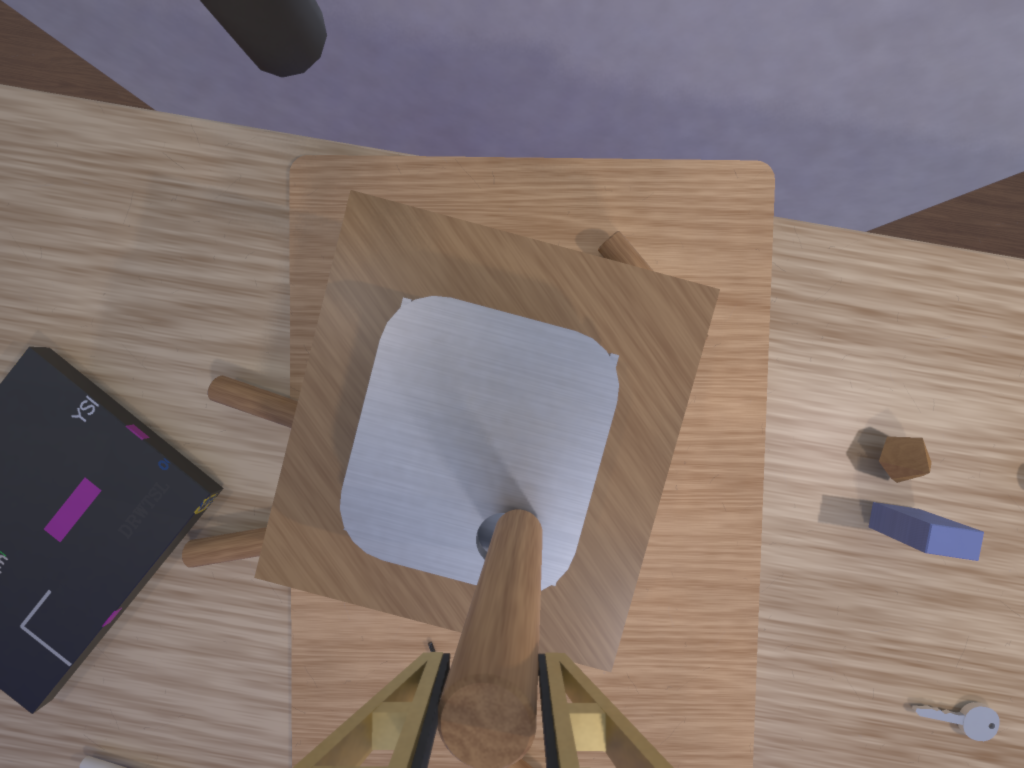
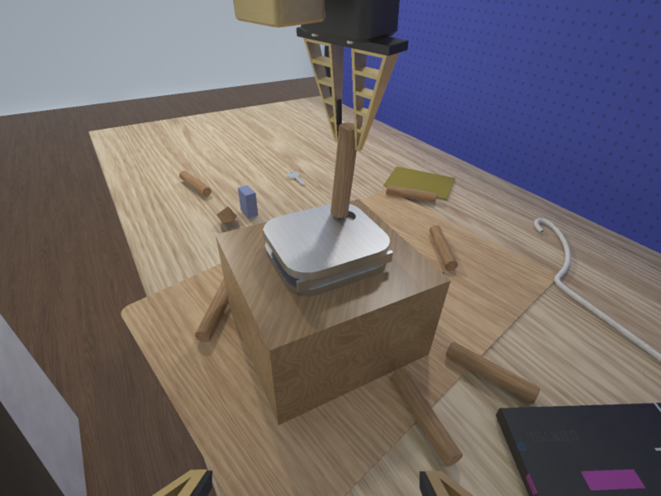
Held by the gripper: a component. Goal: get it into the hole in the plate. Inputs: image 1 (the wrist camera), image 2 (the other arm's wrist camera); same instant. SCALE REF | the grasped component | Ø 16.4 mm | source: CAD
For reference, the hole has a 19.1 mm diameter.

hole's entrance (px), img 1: [503, 540]
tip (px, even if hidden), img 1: [518, 532]
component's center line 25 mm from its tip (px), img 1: [513, 565]
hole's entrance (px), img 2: [345, 215]
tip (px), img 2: [339, 213]
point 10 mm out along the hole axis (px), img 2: [346, 206]
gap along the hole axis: 1.6 mm
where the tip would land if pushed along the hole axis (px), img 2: [339, 214]
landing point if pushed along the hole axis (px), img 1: [518, 530]
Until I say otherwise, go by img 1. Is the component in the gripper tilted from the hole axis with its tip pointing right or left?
right
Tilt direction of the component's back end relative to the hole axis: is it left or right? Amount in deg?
4.3 degrees left
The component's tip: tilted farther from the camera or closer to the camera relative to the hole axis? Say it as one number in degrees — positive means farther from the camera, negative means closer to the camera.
-0.9
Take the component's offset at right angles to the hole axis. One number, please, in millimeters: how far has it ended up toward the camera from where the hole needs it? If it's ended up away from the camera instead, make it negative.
+3.5 mm
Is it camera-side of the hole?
Yes.
